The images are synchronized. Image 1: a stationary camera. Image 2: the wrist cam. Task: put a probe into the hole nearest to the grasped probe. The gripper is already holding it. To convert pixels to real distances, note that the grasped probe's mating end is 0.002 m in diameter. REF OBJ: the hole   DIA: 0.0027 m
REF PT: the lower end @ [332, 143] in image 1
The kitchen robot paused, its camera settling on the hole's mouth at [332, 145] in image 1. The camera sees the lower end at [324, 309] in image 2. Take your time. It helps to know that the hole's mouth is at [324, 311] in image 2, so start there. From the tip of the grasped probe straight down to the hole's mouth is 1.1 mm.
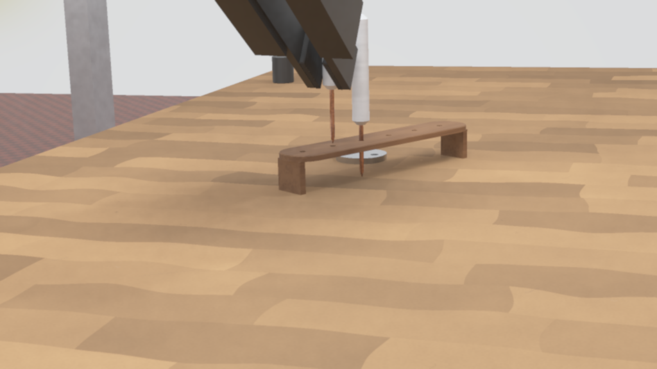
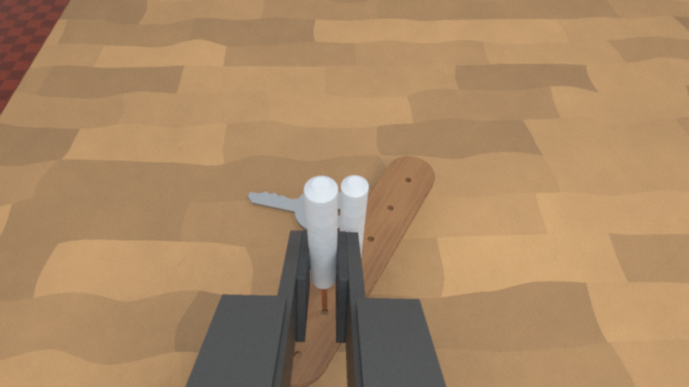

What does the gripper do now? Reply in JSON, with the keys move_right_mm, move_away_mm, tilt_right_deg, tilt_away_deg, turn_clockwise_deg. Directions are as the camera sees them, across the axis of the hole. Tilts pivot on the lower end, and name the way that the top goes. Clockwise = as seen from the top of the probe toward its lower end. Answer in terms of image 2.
{"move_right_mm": 0.0, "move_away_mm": -0.3, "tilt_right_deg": 0, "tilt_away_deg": 0, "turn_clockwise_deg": 0}
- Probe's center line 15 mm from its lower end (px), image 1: [332, 109]
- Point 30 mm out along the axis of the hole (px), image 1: [331, 78]
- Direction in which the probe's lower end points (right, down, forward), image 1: [0.02, 0.98, 0.22]
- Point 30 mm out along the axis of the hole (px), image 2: [323, 274]
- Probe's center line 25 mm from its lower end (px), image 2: [323, 278]
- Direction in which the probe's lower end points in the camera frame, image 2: [-0.02, 0.61, 0.80]
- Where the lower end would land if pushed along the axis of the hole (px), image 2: [324, 311]
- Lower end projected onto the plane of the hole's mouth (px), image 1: [332, 145]

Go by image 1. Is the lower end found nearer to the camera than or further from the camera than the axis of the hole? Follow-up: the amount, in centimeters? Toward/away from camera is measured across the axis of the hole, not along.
0.03 cm further
